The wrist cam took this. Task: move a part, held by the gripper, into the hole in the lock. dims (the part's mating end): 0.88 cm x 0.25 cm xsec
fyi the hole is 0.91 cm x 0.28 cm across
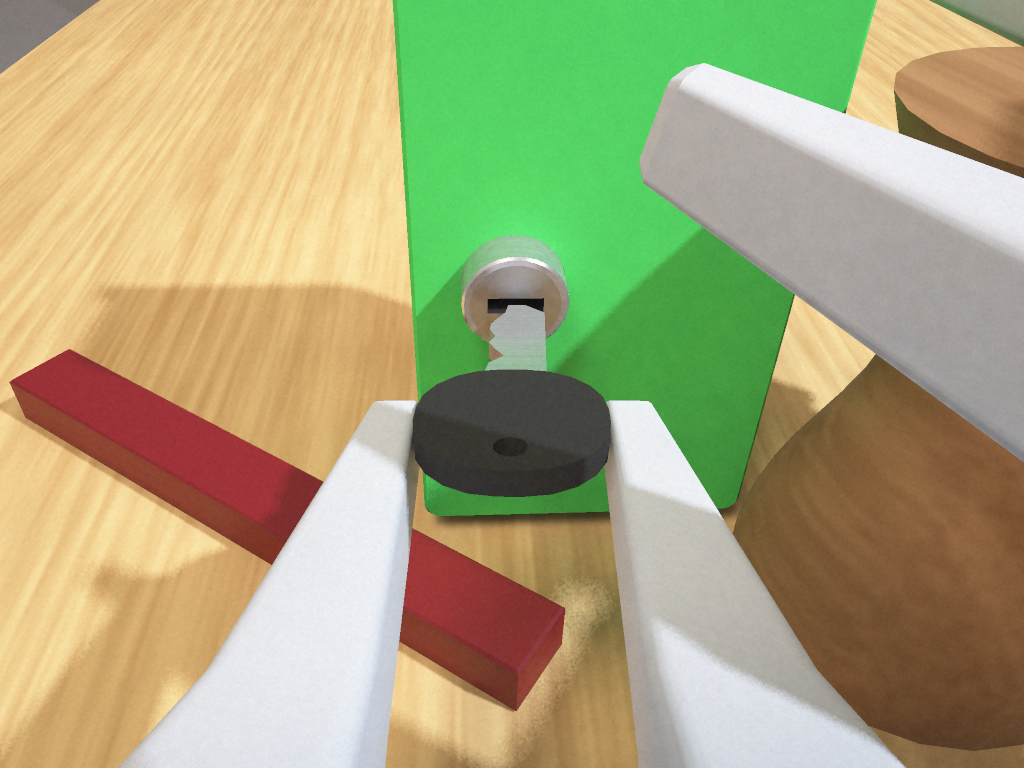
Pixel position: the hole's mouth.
(515, 305)
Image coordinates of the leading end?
(516, 312)
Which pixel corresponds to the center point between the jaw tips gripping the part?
(512, 421)
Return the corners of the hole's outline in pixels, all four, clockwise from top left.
(487, 298), (544, 298), (543, 312), (487, 313)
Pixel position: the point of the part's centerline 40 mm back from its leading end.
(510, 449)
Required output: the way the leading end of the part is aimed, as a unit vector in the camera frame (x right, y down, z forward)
[0.02, -0.48, 0.88]
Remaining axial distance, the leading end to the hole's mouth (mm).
2 mm
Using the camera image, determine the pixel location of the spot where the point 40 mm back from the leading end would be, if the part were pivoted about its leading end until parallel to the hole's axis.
(536, 494)
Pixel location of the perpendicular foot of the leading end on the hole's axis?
(516, 312)
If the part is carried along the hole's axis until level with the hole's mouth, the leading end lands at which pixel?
(516, 305)
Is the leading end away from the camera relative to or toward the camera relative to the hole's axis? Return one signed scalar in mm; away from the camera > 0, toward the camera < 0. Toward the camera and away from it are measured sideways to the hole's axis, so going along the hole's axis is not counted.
0
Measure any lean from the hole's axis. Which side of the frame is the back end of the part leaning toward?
Left
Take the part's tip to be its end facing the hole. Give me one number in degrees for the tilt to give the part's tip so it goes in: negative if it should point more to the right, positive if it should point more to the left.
+3°
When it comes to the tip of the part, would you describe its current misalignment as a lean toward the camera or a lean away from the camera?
Away
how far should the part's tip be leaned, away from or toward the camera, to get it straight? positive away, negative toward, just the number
-10°
